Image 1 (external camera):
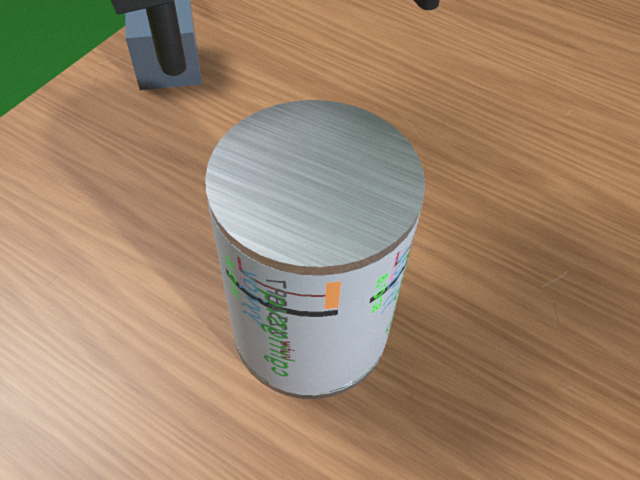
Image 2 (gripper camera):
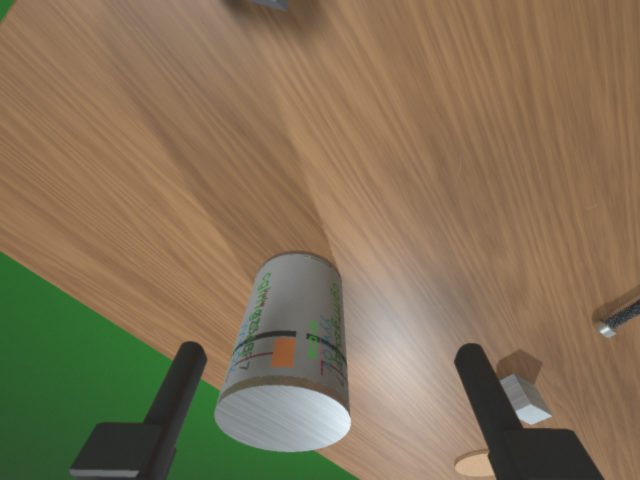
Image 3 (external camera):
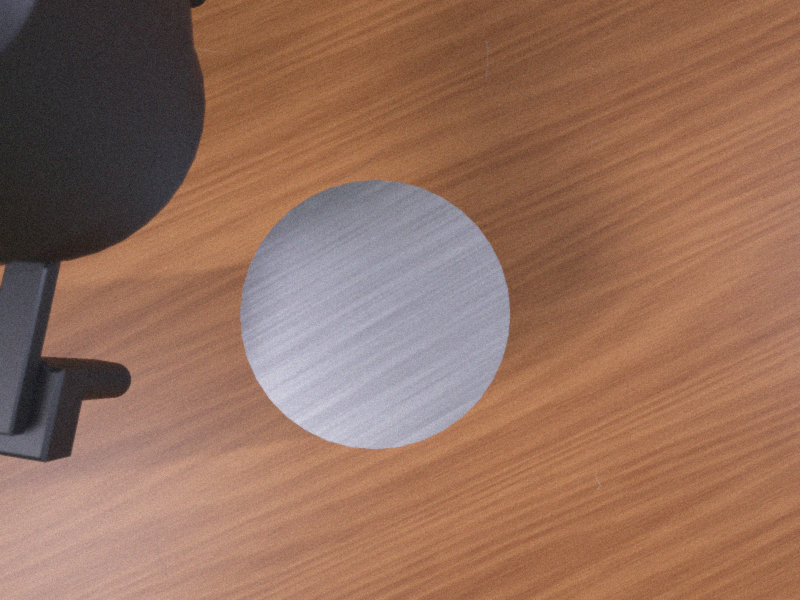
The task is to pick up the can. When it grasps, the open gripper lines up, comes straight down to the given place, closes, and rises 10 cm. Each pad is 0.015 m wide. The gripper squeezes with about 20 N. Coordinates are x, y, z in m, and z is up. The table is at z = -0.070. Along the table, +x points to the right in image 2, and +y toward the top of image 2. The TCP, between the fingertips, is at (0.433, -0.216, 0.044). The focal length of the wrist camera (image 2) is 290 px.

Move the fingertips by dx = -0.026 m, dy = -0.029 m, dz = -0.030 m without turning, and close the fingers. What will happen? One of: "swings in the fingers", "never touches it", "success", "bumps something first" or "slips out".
slips out

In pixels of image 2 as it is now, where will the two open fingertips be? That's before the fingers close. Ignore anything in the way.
(189, 335) and (371, 336)

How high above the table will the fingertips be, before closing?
0.084 m

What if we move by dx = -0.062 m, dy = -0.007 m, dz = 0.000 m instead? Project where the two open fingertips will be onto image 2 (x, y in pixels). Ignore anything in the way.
(63, 359) and (299, 360)

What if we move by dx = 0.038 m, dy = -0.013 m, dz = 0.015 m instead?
(297, 407) and (561, 410)
